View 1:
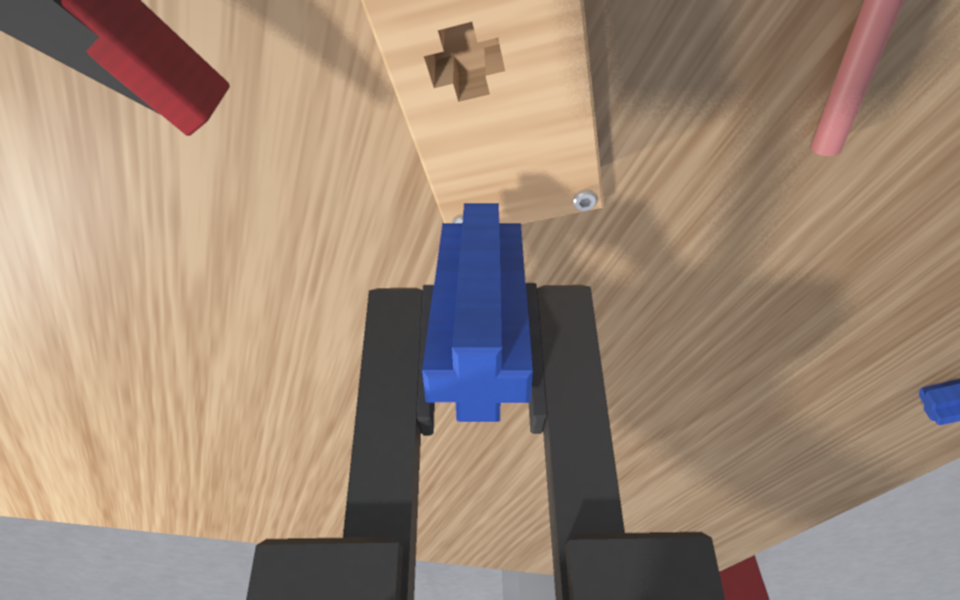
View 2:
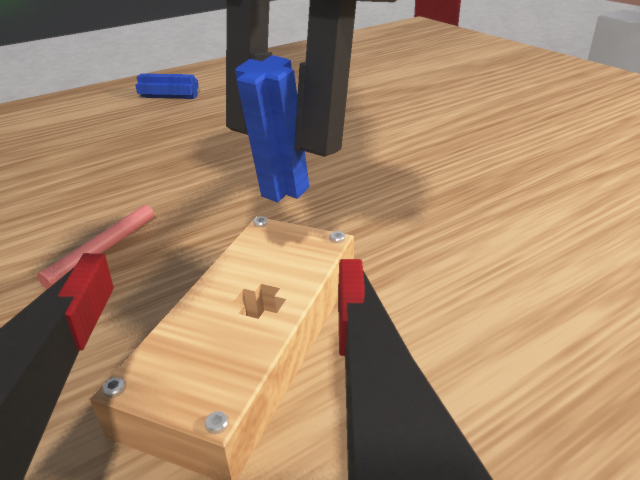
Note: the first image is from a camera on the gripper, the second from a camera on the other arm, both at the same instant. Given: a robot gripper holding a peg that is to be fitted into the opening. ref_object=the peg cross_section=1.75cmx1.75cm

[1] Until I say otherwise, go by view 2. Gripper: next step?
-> Tilt the peg's tail end 4 degrees right and 8 degrees away from the camera, pivoting on its leading end. Twist it 13 degrees counterclockwise, as seen from its tail end. Move the peg 13.3 mm left and 19.2 mm towards the camera. Then slide it straight in.
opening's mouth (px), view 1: (464, 63)
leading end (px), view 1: (481, 235)
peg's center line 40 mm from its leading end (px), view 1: (478, 360)
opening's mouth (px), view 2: (259, 300)
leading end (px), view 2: (284, 188)
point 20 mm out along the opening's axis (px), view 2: (254, 257)
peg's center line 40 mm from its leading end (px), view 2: (267, 87)
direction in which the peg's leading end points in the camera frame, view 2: [0.09, 0.73, 0.68]
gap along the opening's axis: 35.9 mm
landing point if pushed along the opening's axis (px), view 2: (290, 265)
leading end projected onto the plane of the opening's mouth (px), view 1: (479, 148)
